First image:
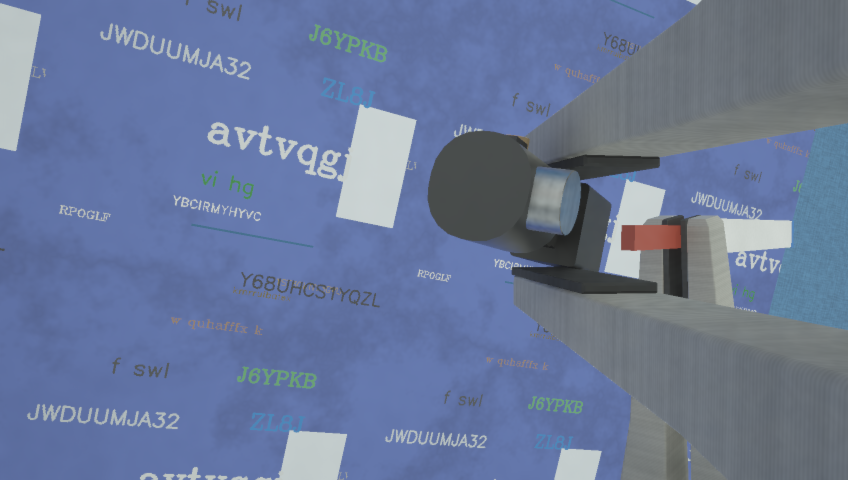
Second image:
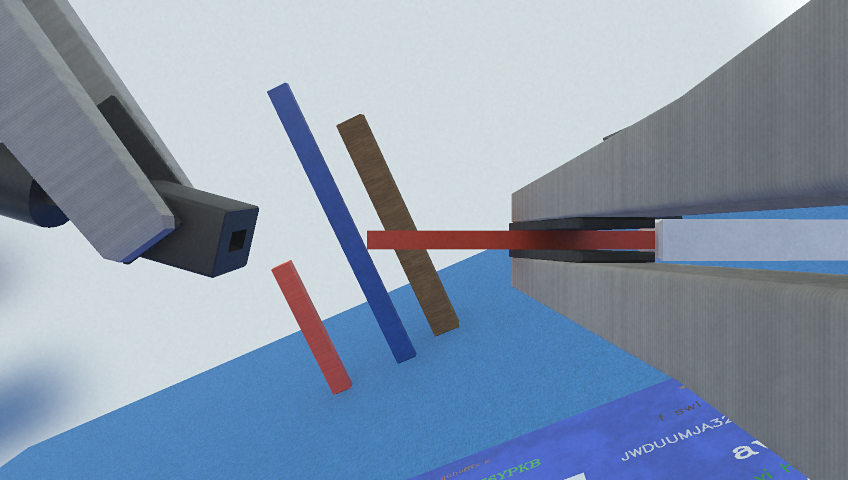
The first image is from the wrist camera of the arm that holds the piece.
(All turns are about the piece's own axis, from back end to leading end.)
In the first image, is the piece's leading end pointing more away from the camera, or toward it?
Away

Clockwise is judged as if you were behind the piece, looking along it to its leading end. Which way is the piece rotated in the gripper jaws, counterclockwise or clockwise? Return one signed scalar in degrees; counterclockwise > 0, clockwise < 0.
-8

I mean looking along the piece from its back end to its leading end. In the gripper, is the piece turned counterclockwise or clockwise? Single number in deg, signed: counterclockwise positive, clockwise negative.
-8

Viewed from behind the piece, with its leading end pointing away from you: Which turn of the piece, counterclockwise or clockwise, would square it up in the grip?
Counterclockwise

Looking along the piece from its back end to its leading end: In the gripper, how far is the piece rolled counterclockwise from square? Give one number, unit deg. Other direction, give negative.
-8
